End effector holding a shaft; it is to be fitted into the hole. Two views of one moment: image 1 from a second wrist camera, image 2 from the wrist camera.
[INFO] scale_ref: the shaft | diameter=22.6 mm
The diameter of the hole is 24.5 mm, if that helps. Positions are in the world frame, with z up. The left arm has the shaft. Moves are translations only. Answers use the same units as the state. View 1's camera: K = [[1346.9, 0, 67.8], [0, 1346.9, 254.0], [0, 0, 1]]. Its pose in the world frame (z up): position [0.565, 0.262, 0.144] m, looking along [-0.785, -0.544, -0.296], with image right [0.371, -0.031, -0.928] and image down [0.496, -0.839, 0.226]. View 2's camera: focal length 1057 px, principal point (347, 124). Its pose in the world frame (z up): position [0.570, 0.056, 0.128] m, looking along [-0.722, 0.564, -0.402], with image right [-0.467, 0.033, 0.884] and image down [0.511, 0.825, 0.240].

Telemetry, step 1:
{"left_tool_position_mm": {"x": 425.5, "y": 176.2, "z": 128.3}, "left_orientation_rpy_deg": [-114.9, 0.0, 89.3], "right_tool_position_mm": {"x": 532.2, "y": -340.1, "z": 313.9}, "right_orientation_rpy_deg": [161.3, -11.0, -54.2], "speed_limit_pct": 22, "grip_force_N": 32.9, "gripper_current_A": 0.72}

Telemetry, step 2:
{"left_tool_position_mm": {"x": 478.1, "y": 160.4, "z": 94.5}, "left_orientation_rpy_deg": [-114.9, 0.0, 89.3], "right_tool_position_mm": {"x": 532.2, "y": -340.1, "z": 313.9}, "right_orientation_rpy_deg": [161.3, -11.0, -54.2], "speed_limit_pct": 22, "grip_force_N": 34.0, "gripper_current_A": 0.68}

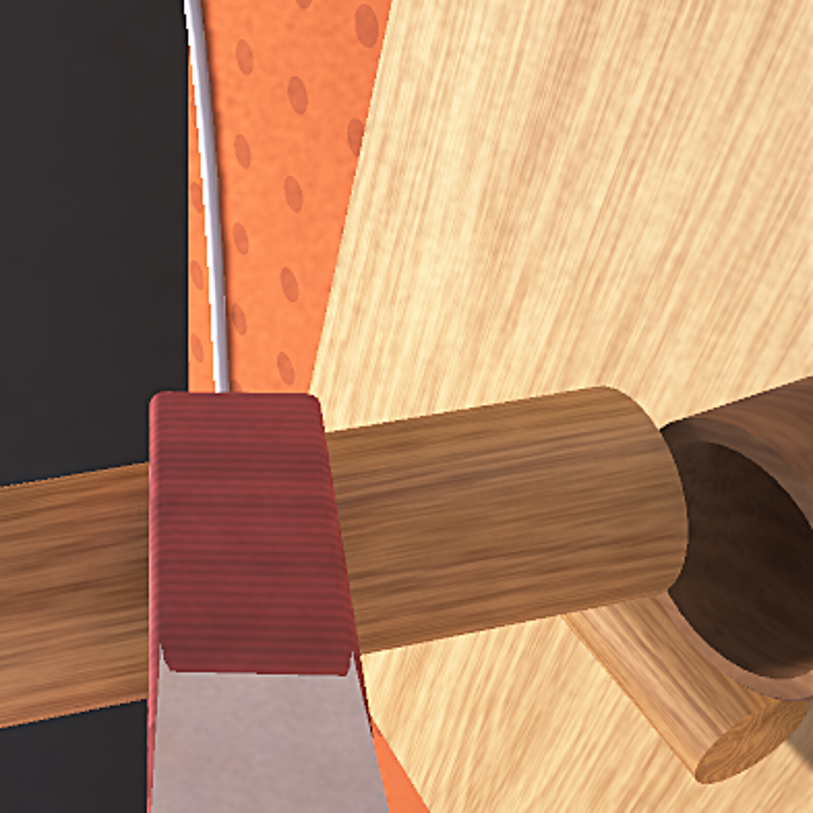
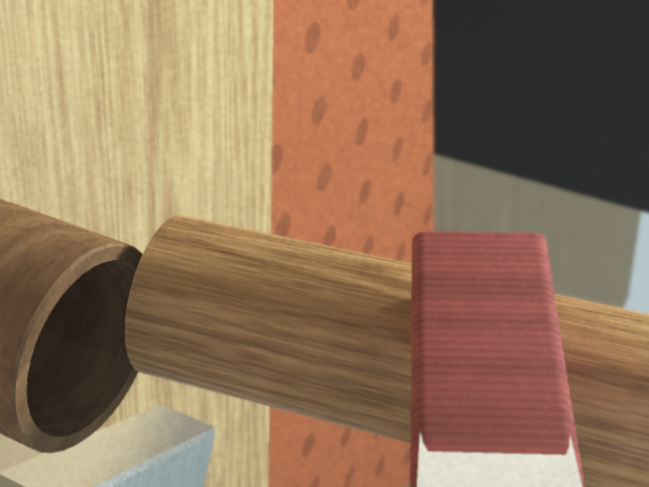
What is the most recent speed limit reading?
22%

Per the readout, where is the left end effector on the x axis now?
478.1 mm

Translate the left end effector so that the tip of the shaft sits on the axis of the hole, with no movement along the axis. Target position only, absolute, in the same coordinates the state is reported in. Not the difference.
{"x": 490.7, "y": 160.8, "z": 94.5}

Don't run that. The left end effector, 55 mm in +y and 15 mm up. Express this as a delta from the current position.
{"x": 0.0, "y": 55.0, "z": 15.0}
